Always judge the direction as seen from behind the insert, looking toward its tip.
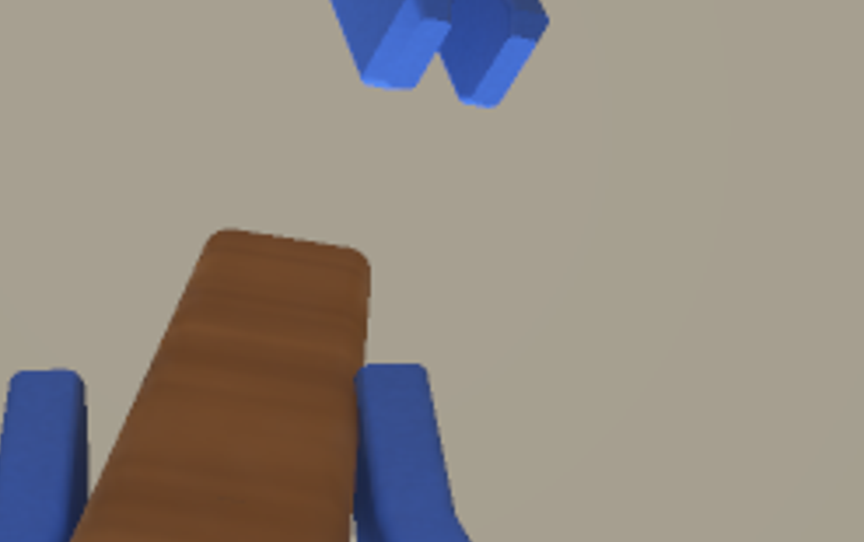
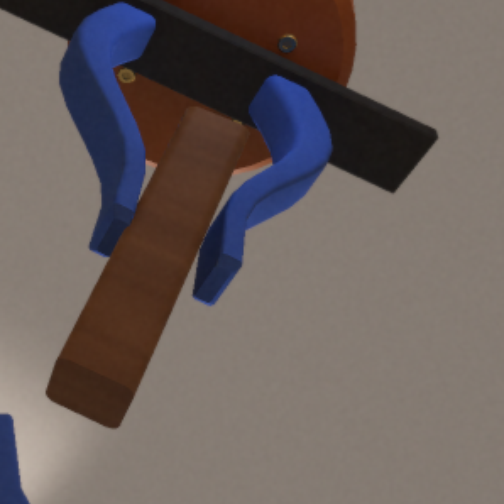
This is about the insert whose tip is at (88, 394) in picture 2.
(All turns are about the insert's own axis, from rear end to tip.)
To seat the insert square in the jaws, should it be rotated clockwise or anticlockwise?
anticlockwise
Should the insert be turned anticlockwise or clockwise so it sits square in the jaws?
anticlockwise
